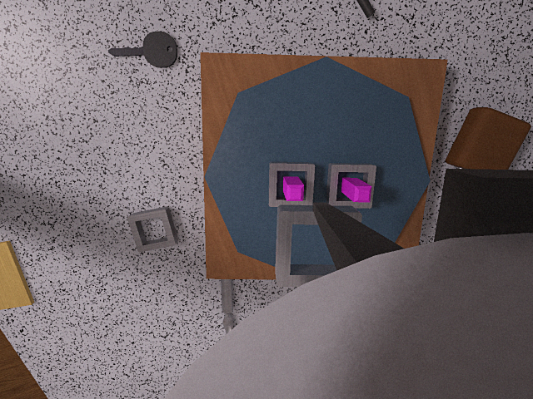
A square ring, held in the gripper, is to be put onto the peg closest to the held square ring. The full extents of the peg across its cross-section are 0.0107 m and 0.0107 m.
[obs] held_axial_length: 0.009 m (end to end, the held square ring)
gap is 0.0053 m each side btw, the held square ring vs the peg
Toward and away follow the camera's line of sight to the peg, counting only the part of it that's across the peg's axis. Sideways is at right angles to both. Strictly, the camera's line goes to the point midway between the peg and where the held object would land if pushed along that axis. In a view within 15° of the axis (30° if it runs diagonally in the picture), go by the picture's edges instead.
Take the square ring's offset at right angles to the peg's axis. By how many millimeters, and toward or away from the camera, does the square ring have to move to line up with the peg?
4.2 mm toward the camera.
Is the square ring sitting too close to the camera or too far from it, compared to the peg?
Too far
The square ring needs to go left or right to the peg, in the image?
Right
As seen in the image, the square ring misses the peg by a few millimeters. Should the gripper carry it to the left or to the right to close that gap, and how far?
To the right, 2.3 mm
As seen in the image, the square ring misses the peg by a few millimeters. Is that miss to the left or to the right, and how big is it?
To the left, 2.3 mm
